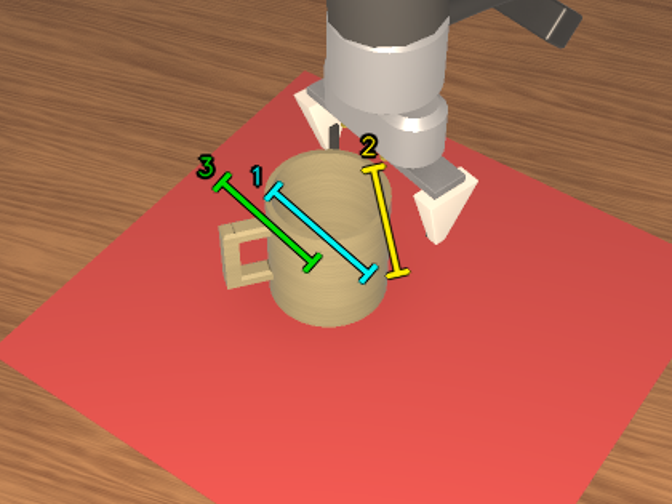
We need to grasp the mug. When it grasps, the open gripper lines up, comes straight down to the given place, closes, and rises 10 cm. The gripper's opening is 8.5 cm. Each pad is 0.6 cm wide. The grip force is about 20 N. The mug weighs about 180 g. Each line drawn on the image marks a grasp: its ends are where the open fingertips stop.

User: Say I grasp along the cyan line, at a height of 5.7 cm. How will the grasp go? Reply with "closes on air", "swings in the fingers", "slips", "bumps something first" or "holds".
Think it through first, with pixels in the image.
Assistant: Open fingertips: [273, 191] and [368, 273]
Way in: clear.
The fingers overlap it by 2.1 cm from their tips.
Width at the pads: 7.0 cm
Once gripped, the pads press on it about 10° from head-on.
Weight: about 180 g
Center of mass: [318, 247], 0.7 cm horizontally from the middle of where it's gripped
The pads can hold that.
Answer: holds
